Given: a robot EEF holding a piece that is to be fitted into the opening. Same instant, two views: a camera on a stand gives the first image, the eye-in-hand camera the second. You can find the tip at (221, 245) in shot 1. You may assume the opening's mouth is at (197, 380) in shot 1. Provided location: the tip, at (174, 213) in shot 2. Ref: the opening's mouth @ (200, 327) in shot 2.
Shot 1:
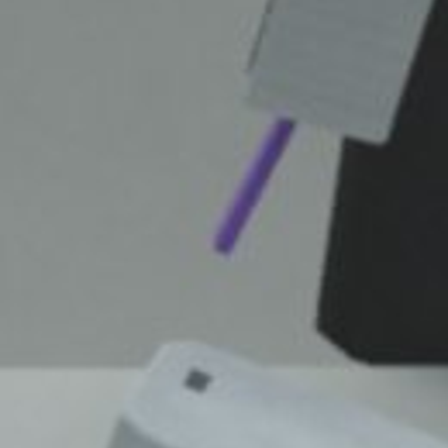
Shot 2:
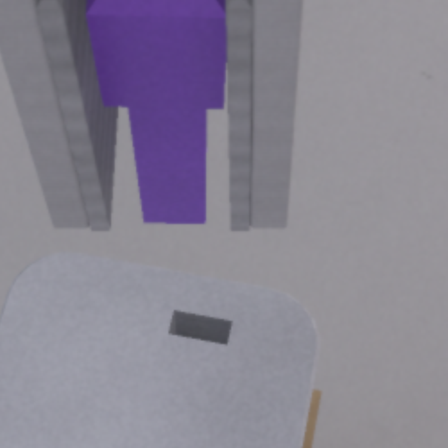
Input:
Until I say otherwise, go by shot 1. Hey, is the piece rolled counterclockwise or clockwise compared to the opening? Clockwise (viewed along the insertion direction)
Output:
Counterclockwise

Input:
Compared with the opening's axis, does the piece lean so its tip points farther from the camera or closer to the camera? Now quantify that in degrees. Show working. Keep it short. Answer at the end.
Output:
Tip at (221, 245)
20 mm back along its center line: (280, 130)
If it were straight, that would be at (265, 125)
The difference has a component of 1.7 px farther from the camera
At about 2.1 px/mm, that's 1.7 / 2.1 = 0.8 mm
Its rear end leans asin(0.8 / 20) = 2° that way, so its tip points closer to the camera
Answer: Closer, 2°

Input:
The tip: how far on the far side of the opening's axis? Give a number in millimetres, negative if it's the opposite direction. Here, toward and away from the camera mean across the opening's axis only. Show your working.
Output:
Shot 1: tip at (221, 245), opening at (197, 380)
Shot 2: tip at (174, 213), opening at (200, 327)
Let g be the gap along the axis, d the offset away from shot 1's camera, and s the offset to the right in shot 1
s ≈ -3.8 mm
In shot 1 it looks 20.3 mm out along the axis: 0.92 g + 0.38 d = 20.3
In shot 2 it looks -2.1 mm across the axis (right is positive): 0.98 d - 0.19 s = -2.1
Solving: g = 23.3 mm, d = -2.9 mm
Answer: -2.9

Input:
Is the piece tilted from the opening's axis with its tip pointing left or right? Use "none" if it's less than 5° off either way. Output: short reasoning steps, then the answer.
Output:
Tip at (221, 245)
20 mm back along its center line: (280, 130)
If it were straight, that would be at (265, 125)
The difference has a component of 16.0 px right
At about 6.77 px/mm, that's 16.0 / 6.77 = 2.4 mm
Its rear end leans asin(2.4 / 20) = 7° that way, so its tip points left
Answer: Left
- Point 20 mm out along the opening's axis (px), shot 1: (240, 266)
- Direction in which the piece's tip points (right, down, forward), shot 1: [-0.44, 0.81, 0.39]
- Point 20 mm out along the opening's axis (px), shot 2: (195, 258)
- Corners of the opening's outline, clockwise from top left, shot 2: (173, 310), (232, 321), (227, 345), (167, 333)
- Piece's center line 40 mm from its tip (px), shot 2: (162, 13)
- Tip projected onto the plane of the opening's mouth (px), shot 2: (183, 299)
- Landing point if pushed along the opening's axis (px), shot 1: (171, 378)

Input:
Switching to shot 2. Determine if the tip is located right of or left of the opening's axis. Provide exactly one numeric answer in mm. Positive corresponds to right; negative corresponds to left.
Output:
-2.0

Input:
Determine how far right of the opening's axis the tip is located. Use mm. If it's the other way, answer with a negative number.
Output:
-2.0
